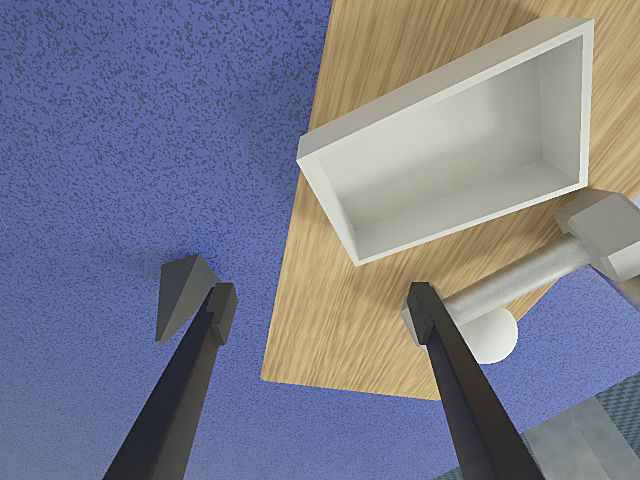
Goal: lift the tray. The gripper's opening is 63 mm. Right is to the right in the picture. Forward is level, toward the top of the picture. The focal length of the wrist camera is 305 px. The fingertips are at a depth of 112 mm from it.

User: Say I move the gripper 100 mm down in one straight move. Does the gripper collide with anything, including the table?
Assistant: No

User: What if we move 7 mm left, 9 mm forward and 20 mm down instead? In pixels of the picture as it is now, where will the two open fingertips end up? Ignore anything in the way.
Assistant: (226, 239) and (383, 238)

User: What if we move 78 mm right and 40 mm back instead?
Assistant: (426, 354) and (569, 354)

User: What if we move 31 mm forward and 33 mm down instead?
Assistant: (242, 176) and (402, 175)

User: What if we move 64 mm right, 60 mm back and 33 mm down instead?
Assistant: (377, 322) and (488, 322)
